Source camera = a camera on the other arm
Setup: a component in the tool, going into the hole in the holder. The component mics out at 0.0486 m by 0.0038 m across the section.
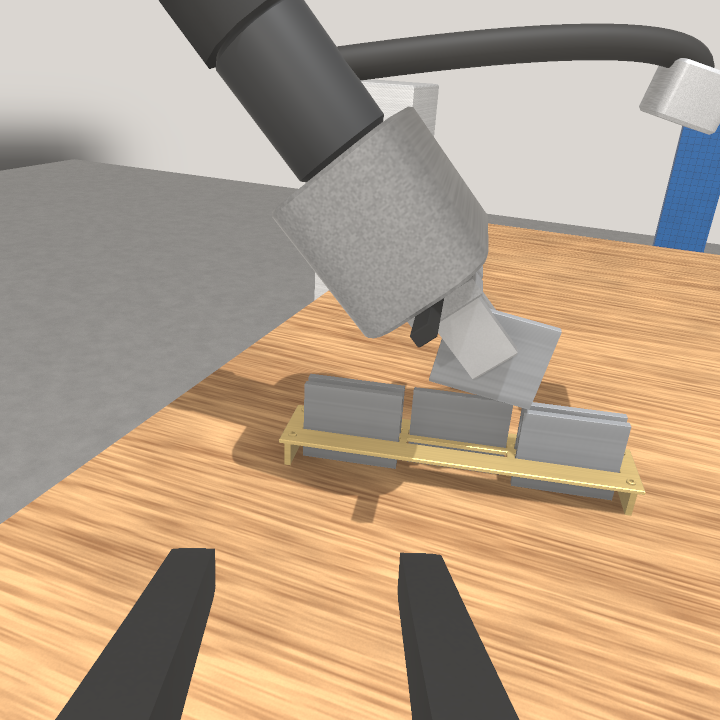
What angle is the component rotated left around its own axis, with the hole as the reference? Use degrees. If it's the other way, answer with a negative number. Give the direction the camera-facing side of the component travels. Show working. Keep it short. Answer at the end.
Across its leading end, its midline runs from (428, 379) to (529, 408)
Matched to the hole, that would run from (428, 379) to (529, 408)
So it's rolled about 0°
Final answer: 0
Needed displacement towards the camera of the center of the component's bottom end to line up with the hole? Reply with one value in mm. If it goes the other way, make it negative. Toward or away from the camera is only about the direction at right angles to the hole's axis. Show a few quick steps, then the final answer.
Leading end at (478, 393), hole at (456, 447)
Gap along the axis ≈ 32.2 mm
Pushed straight in, it lands at (470, 451)
Its miss has a component of 1.9 px closer to the camera
Scale that way ≈ 1.07 px/mm
Offset = 1.9 / 1.07 = 1.8 mm
Final answer: -1.8
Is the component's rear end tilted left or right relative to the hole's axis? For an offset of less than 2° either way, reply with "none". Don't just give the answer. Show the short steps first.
Leading end at (478, 393)
30 mm back along its center line: (499, 338)
If it were straight, that would be at (487, 334)
The difference has a component of 12.0 px right
At about 2.26 px/mm, that's 12.0 / 2.26 = 5.3 mm
Its rear end leans asin(5.3 / 30) = 10° that way, so its leading end points left
Final answer: right
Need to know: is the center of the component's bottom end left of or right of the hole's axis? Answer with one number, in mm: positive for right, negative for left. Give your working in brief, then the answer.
Leading end at (478, 393), hole at (456, 447)
Gap along the axis ≈ 32.2 mm
Pushed straight in, it lands at (470, 451)
Its miss has a component of 14.0 px right
Scale that way ≈ 2.06 px/mm
Offset = 14.0 / 2.06 = 6.8 mm
Final answer: 6.8
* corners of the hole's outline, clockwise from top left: (407, 438), (507, 451), (507, 456), (406, 442)
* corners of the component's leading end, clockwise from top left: (429, 377), (528, 406), (529, 410), (428, 381)
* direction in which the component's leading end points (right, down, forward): [-0.22, 0.85, 0.48]
